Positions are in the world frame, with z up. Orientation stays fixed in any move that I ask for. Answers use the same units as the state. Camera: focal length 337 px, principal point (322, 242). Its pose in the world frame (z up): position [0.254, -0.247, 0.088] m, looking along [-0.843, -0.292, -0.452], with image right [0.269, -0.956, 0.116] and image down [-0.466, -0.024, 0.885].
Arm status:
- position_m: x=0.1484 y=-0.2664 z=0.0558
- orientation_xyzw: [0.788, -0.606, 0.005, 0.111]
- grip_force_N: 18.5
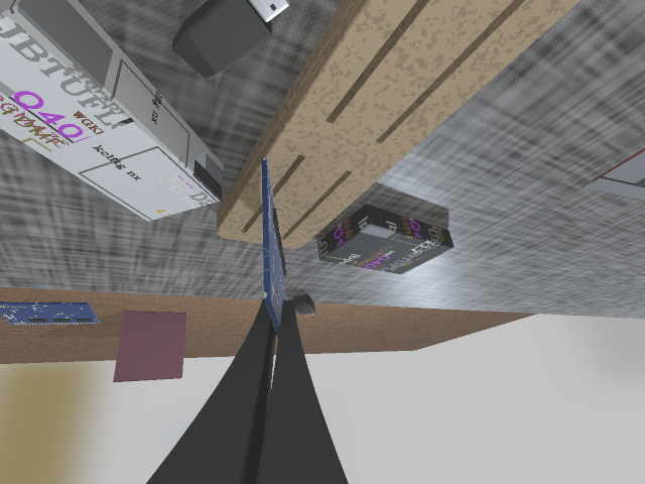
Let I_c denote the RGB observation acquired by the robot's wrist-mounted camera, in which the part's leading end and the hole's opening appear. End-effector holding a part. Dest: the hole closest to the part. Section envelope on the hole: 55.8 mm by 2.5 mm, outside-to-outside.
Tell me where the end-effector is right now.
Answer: x=0.1484 y=-0.2664 z=0.0558
